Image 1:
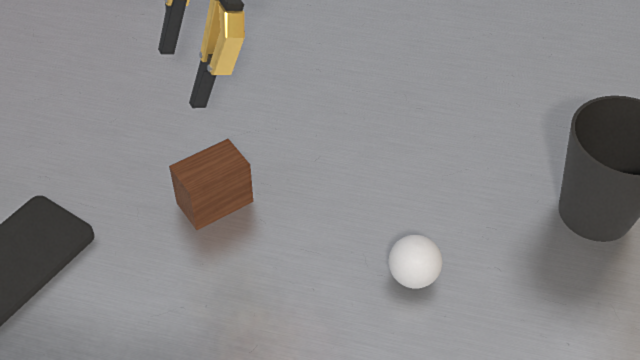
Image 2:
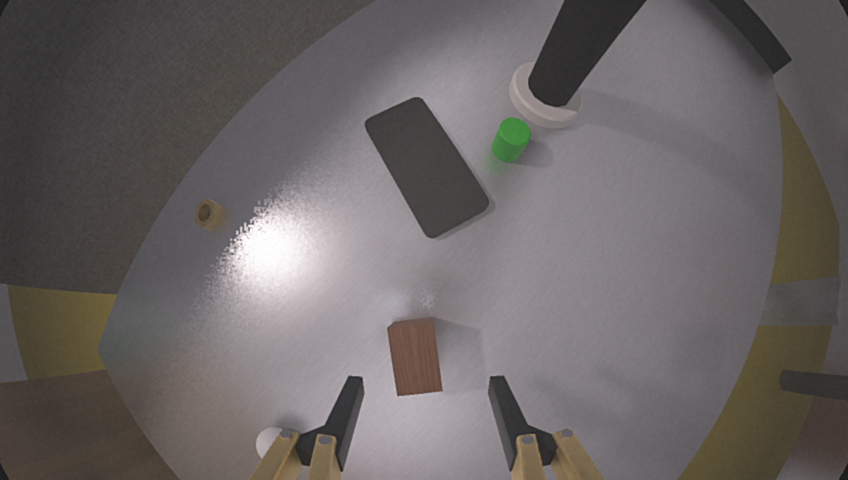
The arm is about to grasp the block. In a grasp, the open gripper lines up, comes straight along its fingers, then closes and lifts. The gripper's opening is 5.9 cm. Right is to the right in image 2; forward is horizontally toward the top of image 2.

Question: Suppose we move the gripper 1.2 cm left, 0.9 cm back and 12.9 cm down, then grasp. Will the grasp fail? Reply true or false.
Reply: false

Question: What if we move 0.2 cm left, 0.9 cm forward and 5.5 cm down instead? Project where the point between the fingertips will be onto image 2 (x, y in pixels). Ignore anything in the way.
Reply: (422, 347)

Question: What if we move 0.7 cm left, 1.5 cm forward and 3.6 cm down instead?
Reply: (414, 342)

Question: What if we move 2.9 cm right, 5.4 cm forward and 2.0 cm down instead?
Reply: (481, 275)

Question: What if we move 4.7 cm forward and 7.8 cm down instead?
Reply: (426, 288)

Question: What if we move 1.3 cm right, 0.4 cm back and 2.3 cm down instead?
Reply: (449, 381)

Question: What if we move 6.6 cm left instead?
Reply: (293, 378)

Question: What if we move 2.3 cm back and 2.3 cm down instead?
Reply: (426, 411)
